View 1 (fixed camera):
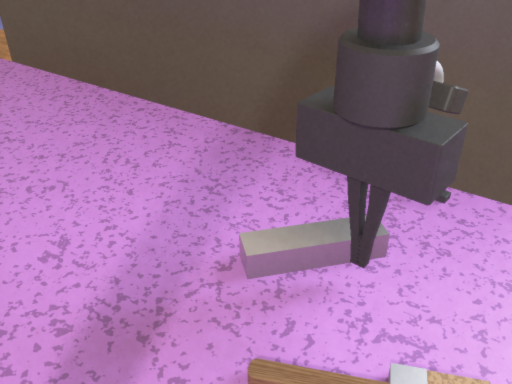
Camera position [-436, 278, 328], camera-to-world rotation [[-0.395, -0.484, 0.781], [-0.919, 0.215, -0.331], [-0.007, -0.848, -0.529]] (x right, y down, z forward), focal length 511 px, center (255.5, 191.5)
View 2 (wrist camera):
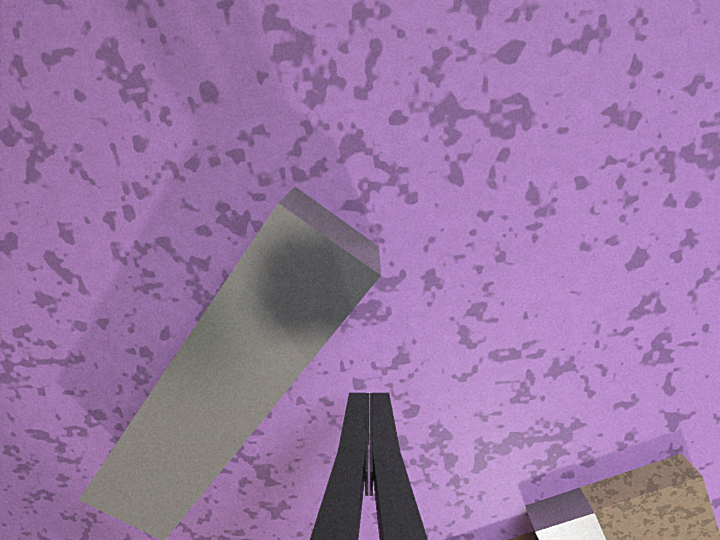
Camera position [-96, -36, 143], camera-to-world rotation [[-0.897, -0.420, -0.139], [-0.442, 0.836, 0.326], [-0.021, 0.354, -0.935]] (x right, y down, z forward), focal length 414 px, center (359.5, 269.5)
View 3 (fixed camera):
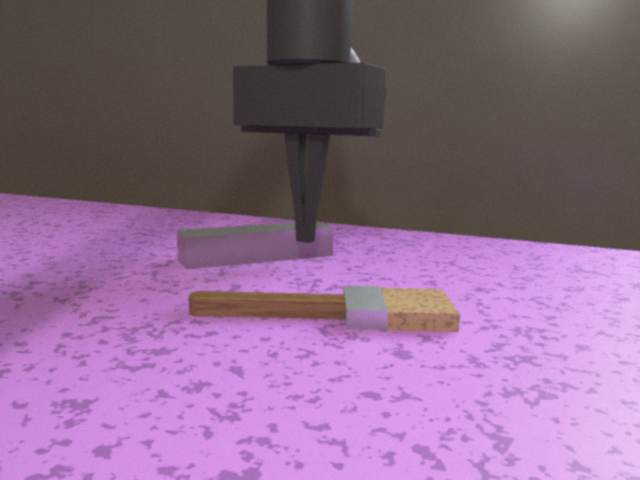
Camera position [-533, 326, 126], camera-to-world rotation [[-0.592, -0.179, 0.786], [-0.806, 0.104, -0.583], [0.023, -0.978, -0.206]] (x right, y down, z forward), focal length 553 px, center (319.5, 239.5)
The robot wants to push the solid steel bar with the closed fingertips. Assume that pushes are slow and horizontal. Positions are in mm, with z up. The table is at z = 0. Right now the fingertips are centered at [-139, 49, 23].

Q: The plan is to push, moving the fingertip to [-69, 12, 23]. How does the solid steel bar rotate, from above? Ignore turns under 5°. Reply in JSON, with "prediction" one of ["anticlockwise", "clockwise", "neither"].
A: {"prediction": "anticlockwise"}
